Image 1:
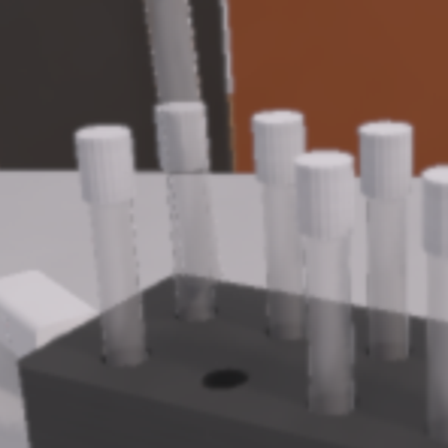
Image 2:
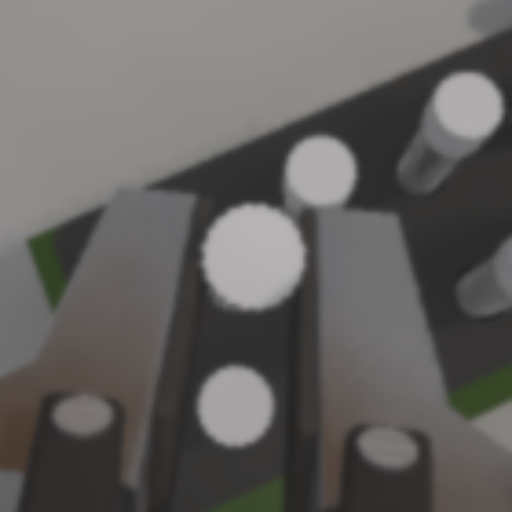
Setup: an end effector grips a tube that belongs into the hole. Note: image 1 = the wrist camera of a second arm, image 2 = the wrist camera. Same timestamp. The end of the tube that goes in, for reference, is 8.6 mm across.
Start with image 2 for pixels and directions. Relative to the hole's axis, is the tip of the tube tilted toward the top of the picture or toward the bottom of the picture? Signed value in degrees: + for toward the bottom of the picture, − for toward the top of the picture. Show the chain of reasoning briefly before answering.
Tip at (233, 286)
50 mm back along its center line: (241, 273)
If it were straight, that would be at (232, 246)
The difference has a component of 27.2 px toward the bottom of the picture
At about 7.35 px/mm, that's 27.2 / 7.35 = 3.7 mm
Its tail end leans asin(3.7 / 50) = 4° that way, so its tip points toward the top of the picture
Answer: -4
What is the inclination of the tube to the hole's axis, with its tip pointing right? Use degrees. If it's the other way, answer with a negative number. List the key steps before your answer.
Tip at (233, 286)
50 mm back along its center line: (241, 273)
If it were straight, that would be at (232, 246)
The difference has a component of 9.5 px right
At about 7.2 px/mm, that's 9.5 / 7.2 = 1.3 mm
Its tail end leans asin(1.3 / 50) = 1° that way, so its tip points left
Answer: -1
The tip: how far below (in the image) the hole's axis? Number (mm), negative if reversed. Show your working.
Tip at (233, 286), hole at (360, 350)
Gap along the axis ≈ 12.0 mm
Pushed straight in, it lands at (233, 293)
Its miss has a component of 56.4 px toward the top of the picture
Scale that way ≈ 5.52 px/mm
Offset = 56.4 / 5.52 = 10.2 mm
Answer: -10.2
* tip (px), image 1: (203, 279)
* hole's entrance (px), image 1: (224, 377)
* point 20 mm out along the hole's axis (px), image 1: (218, 289)
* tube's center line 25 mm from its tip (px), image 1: (190, 177)
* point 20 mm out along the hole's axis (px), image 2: (372, 343)
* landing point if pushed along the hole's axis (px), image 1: (207, 327)
